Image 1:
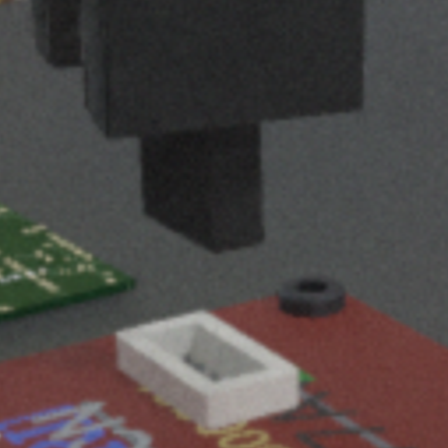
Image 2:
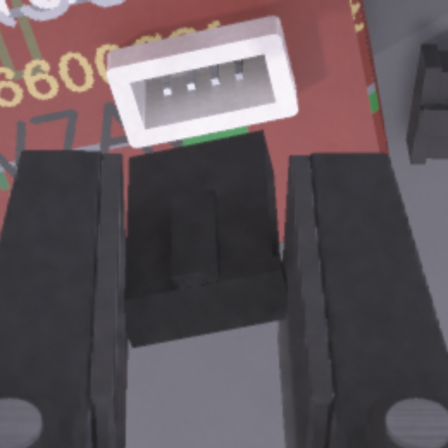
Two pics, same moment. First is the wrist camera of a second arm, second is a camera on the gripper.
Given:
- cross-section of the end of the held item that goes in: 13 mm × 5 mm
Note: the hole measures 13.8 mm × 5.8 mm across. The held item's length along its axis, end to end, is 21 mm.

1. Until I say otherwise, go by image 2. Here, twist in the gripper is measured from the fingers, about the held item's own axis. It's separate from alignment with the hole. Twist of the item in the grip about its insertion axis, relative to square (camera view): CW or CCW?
CCW

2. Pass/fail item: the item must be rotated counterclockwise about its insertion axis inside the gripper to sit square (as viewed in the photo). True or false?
False

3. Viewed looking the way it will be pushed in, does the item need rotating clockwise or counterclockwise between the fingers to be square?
clockwise
